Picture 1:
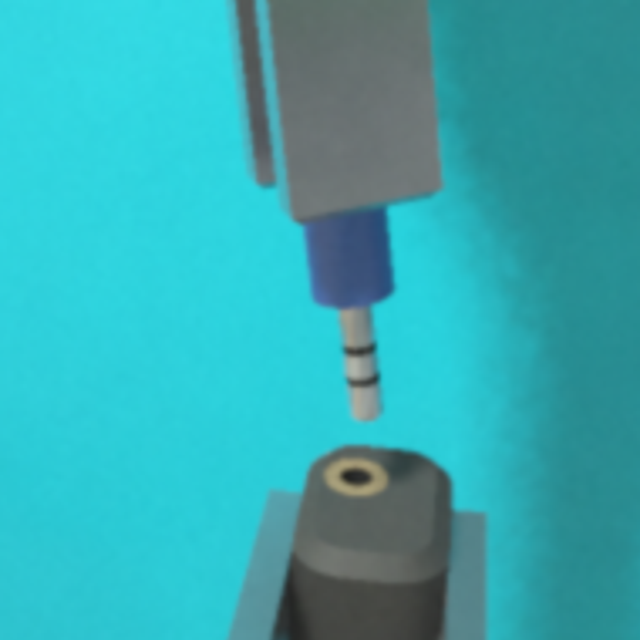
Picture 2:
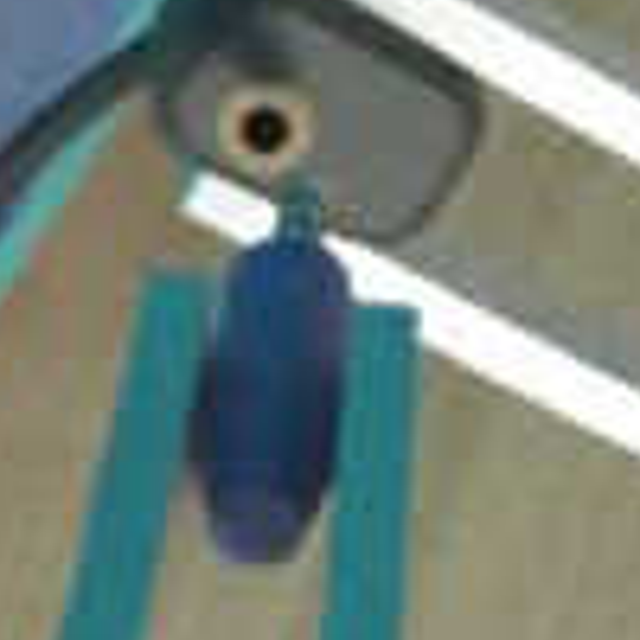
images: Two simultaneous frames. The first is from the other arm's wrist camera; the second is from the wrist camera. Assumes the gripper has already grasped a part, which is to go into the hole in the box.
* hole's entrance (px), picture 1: x=356, y=477
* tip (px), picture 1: x=367, y=416
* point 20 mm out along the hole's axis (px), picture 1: x=369, y=314
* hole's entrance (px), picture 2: x=264, y=129
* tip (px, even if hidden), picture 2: x=306, y=183
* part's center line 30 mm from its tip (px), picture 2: x=268, y=431
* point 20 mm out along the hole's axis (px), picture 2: x=279, y=237
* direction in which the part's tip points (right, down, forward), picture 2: [0.00, -0.34, 0.94]
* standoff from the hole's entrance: 9.4 mm
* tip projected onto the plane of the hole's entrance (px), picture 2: x=298, y=135
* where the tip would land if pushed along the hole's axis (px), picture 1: x=361, y=490

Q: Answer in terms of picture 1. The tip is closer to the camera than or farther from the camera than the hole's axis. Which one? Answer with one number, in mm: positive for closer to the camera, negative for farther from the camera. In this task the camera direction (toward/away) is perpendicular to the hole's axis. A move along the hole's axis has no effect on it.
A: 2.4

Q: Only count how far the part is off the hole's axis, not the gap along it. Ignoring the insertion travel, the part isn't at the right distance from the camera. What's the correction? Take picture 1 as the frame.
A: Move it farther from the camera.

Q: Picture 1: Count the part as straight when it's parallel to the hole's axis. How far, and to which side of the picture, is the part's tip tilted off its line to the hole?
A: 10° to the right

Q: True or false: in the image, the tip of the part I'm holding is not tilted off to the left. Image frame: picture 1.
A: True
